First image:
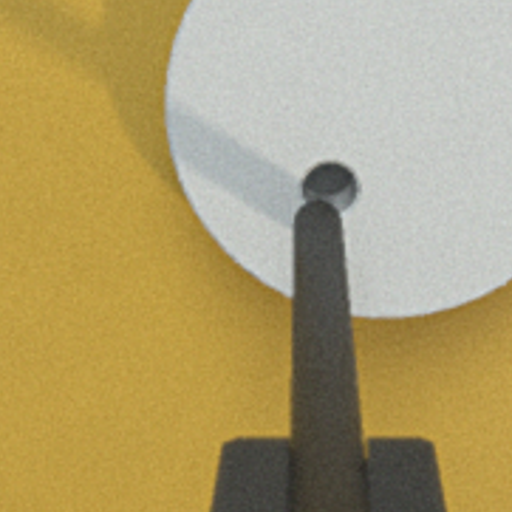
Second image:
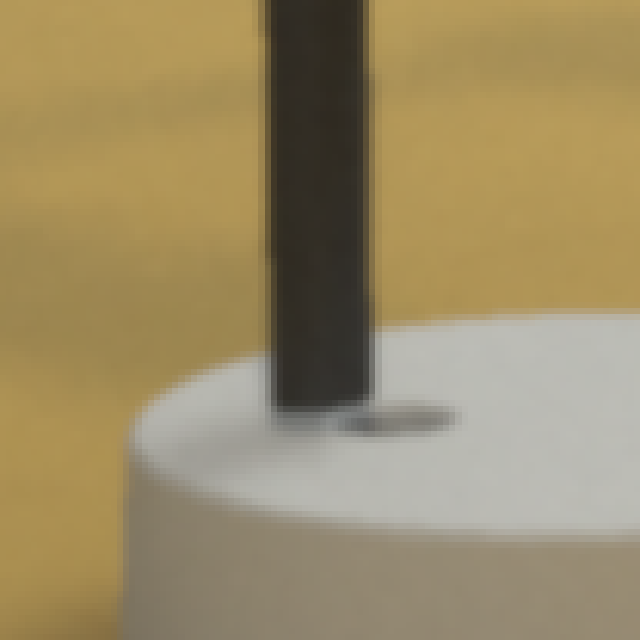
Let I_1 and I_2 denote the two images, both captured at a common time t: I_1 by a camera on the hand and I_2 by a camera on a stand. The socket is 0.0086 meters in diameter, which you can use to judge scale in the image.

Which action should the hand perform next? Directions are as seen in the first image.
Swing the grasped tube's tail end 2° to the near side, pivoting on its tip. Move the grasped tube 2.5 mm right and 4.5 mm to the near side. Then slide it straight in.
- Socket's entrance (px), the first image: [330, 190]
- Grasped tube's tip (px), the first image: [317, 223]
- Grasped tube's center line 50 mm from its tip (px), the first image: [323, 362]
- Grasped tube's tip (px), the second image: [321, 399]
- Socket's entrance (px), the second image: [390, 419]
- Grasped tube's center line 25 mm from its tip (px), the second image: [317, 59]
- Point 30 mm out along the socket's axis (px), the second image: [402, 12]
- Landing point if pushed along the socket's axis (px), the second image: [321, 426]
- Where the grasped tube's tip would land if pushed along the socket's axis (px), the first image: [317, 219]
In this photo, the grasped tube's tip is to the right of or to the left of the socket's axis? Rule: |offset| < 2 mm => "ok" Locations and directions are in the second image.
Left
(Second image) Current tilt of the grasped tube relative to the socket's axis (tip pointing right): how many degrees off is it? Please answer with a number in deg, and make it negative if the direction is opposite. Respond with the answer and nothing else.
+2
